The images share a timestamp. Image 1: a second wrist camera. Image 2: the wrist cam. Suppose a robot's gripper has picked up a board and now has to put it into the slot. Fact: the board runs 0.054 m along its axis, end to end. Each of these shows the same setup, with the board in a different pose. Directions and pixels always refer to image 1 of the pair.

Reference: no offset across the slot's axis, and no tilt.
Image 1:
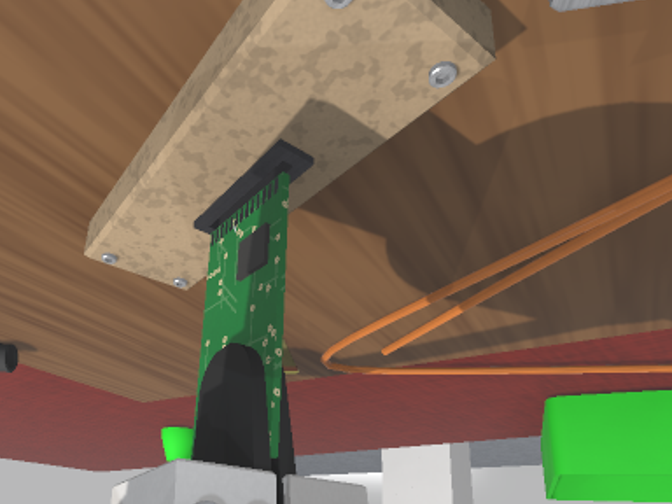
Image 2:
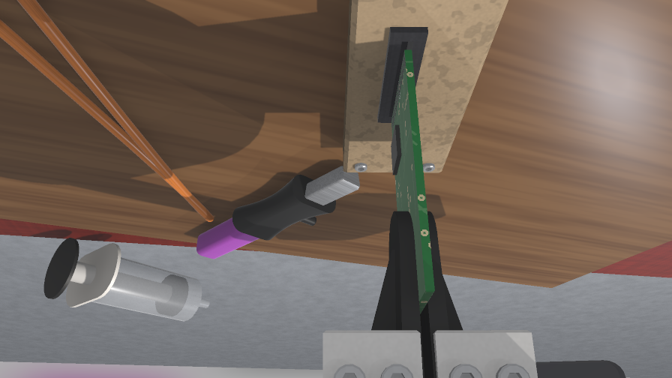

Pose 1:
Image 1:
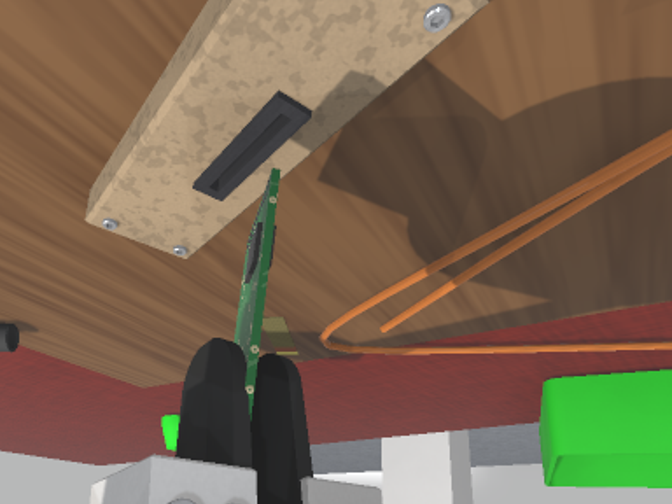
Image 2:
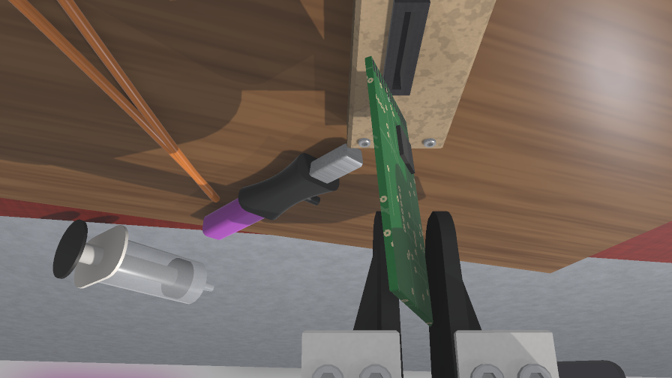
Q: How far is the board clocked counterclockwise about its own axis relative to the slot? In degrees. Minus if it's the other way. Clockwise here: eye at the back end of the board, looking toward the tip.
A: 24
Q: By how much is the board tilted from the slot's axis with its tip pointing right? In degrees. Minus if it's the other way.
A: 3

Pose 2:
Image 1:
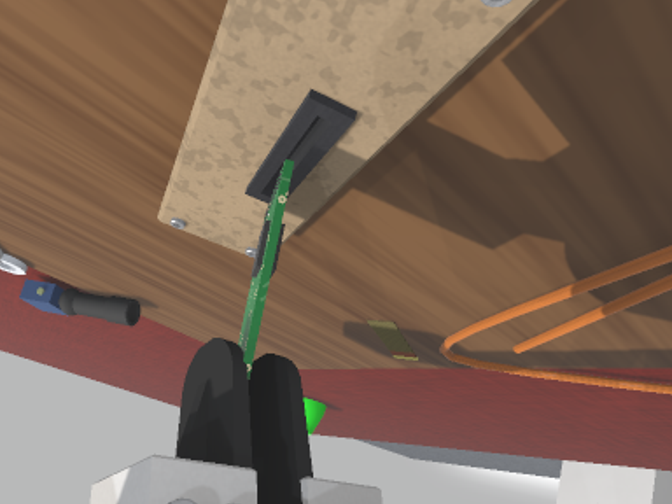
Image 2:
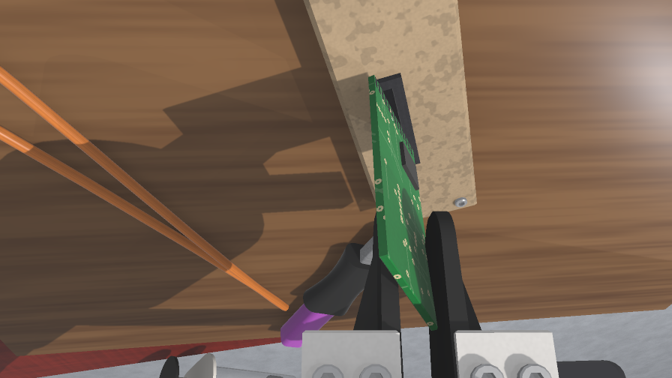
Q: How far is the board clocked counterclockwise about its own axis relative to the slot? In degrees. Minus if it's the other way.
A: 11
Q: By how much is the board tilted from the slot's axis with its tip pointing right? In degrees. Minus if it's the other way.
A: -4

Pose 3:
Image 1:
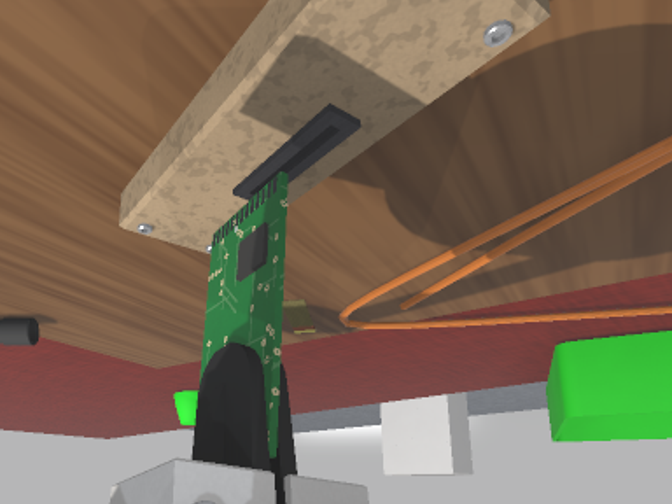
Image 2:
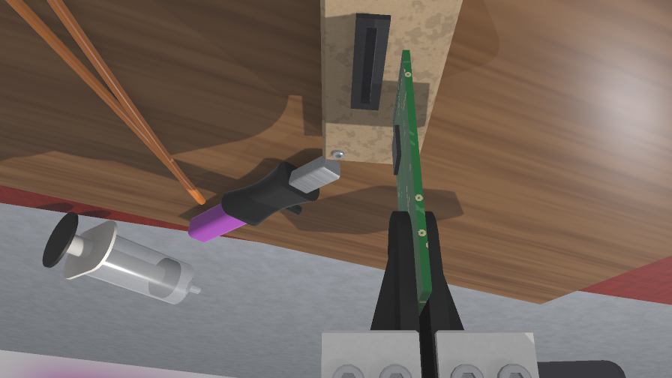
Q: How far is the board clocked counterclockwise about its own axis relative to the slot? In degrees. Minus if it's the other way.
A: 2
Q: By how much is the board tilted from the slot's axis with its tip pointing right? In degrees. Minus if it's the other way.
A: 3

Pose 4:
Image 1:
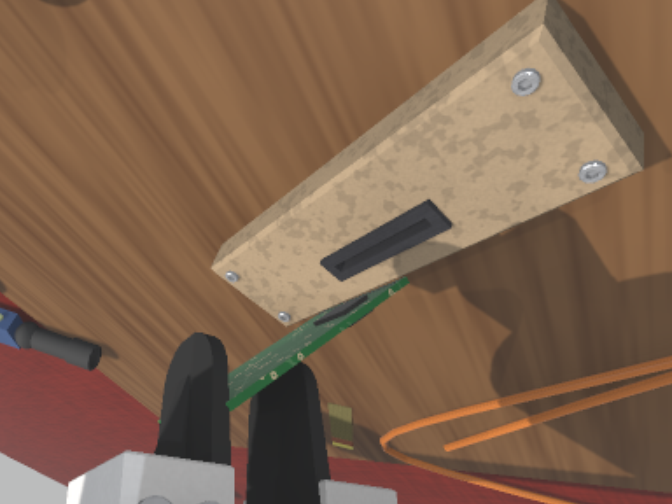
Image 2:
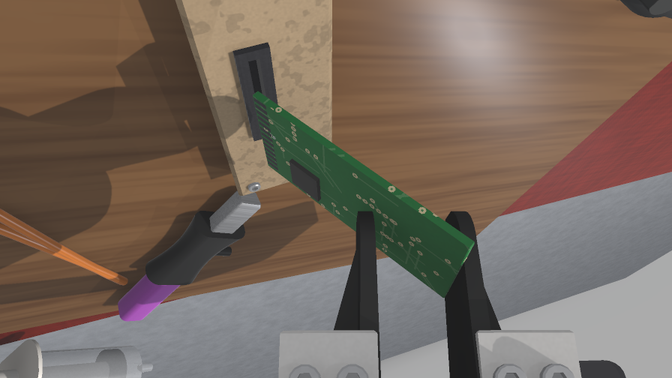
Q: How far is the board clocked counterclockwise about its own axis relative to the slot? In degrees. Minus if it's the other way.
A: 0
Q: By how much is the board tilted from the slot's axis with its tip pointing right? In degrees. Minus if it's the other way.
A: 25
